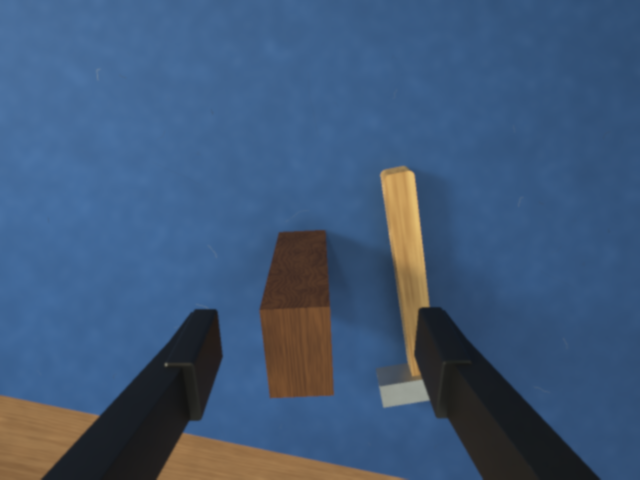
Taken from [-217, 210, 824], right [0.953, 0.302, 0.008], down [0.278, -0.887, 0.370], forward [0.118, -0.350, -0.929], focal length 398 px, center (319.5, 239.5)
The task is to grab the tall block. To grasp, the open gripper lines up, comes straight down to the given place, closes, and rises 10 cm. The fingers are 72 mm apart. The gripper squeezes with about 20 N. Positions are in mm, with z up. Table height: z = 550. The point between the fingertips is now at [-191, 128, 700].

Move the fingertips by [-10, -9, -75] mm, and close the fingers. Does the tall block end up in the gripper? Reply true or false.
false
